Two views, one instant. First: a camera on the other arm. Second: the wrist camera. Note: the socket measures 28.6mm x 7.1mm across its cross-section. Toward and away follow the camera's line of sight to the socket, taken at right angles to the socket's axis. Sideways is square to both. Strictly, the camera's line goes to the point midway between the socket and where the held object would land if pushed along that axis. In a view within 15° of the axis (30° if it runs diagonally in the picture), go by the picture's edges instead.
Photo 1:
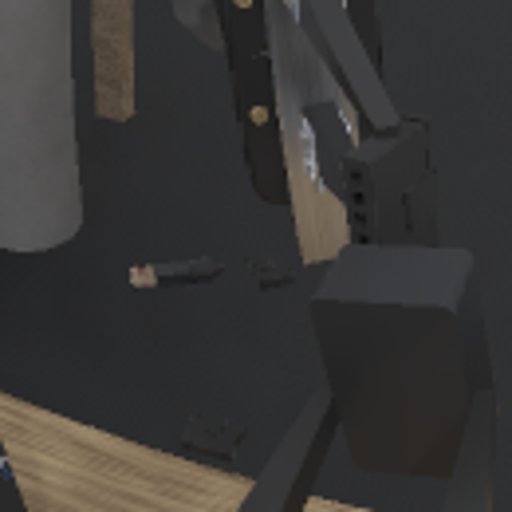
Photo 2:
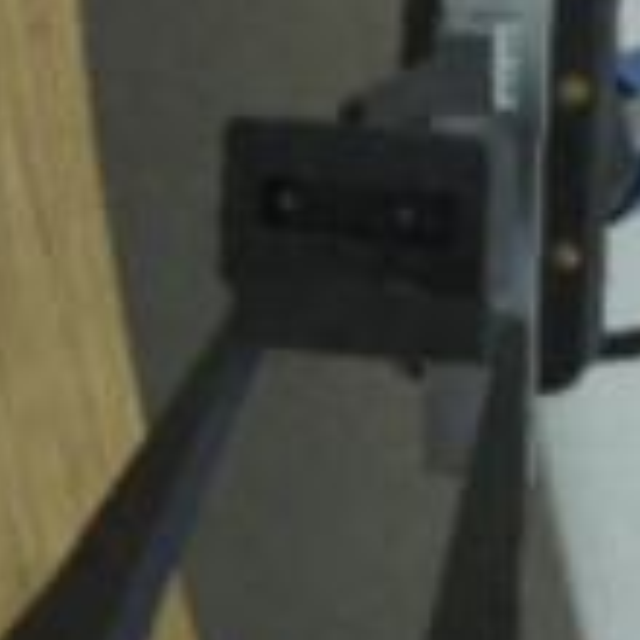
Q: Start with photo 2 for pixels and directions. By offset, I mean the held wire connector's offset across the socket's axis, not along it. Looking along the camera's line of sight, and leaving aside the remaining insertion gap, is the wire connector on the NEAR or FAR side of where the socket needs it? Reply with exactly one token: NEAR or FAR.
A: NEAR
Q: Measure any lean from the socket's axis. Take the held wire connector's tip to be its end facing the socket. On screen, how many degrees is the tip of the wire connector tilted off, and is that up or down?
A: 15.0°, down
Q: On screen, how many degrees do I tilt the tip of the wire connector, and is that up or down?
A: 15.0°, up
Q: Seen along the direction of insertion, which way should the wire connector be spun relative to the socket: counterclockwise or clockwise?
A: It should be spun clockwise.
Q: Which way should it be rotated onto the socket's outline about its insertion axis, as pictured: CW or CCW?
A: CW
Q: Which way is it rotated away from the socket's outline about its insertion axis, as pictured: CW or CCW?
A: CCW
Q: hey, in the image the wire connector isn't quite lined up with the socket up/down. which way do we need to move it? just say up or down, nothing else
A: up
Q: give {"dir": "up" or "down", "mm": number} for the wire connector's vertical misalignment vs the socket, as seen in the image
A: {"dir": "down", "mm": 17.8}
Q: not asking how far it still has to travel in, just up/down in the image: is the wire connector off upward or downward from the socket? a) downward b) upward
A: a
